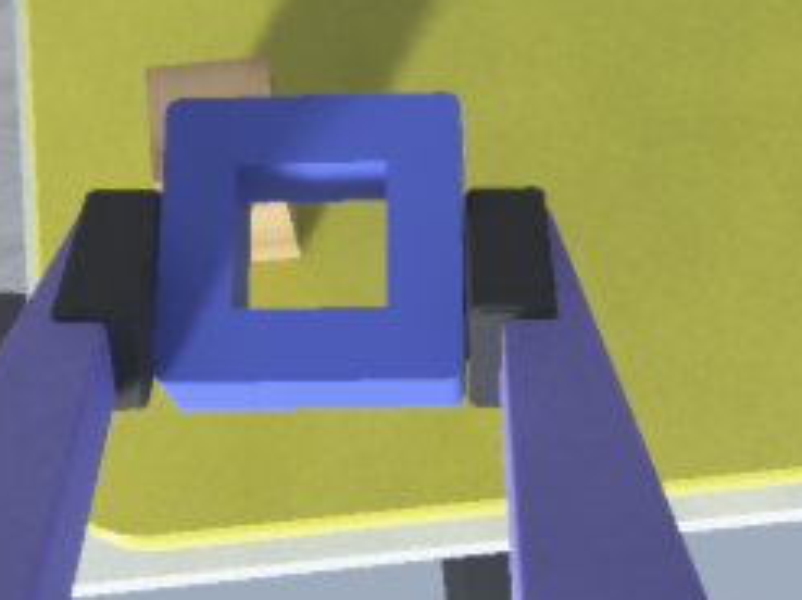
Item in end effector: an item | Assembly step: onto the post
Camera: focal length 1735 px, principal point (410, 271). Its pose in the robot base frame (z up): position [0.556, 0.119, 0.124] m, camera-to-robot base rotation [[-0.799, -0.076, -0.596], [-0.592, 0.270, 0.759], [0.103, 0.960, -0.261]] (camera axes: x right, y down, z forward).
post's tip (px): (210, 118)
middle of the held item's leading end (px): (321, 269)
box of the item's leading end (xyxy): [173, 133, 466, 411]
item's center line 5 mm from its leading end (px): (315, 250)
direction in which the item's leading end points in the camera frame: [0.06, 0.32, 0.95]
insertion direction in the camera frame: [0.01, 0.26, 0.97]
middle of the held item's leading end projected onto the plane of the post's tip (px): (326, 291)
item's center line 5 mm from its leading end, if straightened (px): (318, 253)
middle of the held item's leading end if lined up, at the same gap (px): (200, 89)

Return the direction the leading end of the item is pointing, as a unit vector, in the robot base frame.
[-0.64, 0.77, 0.06]

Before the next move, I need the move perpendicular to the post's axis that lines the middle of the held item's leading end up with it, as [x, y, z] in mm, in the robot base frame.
[7.3, 5.5, -17.4]

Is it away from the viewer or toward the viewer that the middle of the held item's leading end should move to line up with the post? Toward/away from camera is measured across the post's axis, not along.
away

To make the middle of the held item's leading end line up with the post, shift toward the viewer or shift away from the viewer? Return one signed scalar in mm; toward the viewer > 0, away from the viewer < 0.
-18.8

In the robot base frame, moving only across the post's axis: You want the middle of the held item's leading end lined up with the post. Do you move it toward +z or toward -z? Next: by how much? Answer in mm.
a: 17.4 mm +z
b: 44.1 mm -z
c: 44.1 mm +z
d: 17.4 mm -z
d

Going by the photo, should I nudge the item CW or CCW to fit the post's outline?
Nudge it 6° CCW.

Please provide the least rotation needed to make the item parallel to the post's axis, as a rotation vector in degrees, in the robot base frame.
[-3, -2, -2]

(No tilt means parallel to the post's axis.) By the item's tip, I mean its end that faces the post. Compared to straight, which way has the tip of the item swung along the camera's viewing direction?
Toward the camera

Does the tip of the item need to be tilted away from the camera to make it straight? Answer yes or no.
yes
